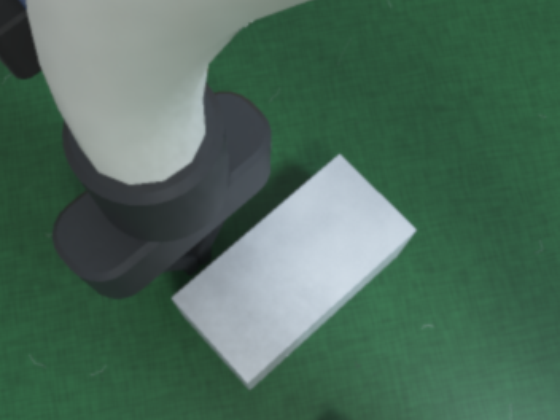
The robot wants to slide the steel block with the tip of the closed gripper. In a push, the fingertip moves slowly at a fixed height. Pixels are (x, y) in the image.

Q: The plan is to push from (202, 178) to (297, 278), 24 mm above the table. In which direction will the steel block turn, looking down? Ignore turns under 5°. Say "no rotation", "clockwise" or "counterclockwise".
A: no rotation
